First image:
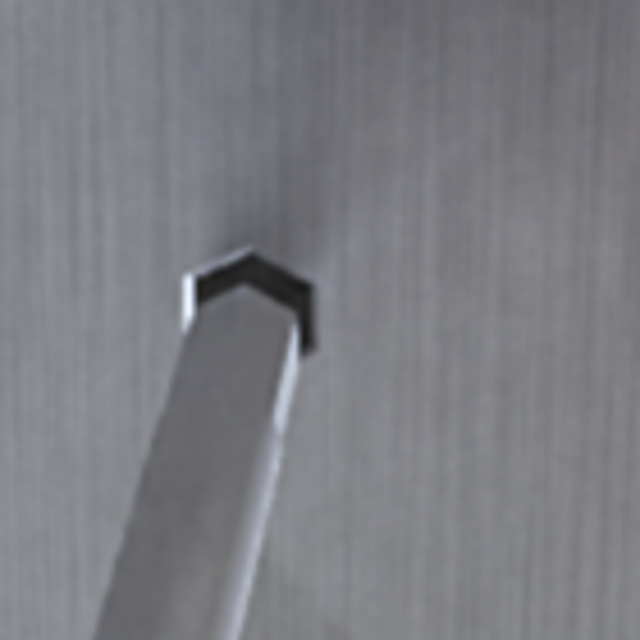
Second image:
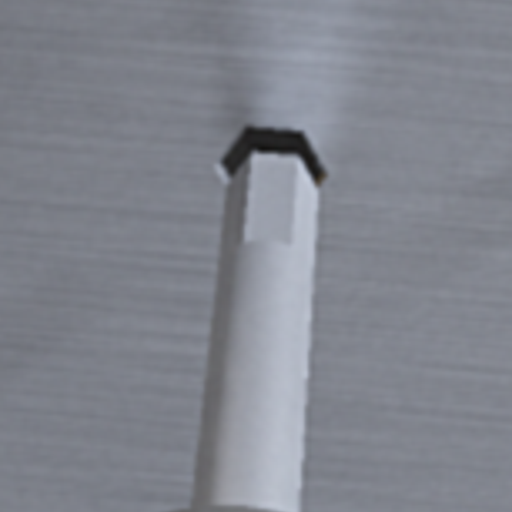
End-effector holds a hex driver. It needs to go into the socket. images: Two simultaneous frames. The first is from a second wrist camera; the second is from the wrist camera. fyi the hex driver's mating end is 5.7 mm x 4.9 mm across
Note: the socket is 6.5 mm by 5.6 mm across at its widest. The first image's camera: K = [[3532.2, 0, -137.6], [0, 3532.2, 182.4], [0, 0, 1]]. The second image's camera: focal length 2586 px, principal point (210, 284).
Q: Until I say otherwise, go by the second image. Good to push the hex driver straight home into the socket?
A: Yes. It's lined up and straight, so push it straight in.
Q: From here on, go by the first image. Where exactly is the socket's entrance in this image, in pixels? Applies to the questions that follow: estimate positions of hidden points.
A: (250, 314)
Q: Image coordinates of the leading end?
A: (246, 334)
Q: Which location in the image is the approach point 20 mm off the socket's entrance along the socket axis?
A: (191, 537)
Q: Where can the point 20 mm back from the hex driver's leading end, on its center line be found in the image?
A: (185, 562)
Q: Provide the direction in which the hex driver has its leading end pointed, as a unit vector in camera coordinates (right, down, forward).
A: [0.22, -0.44, 0.87]
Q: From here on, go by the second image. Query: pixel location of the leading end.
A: (272, 184)
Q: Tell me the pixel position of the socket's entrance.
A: (270, 170)
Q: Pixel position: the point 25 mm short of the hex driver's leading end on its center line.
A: (250, 440)
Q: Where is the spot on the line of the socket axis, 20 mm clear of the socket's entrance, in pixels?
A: (253, 365)
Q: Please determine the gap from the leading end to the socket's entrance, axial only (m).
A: 0.0016 m
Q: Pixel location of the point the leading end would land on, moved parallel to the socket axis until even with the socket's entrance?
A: (273, 170)
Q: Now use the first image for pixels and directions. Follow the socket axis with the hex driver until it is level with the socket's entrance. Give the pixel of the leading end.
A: (250, 318)
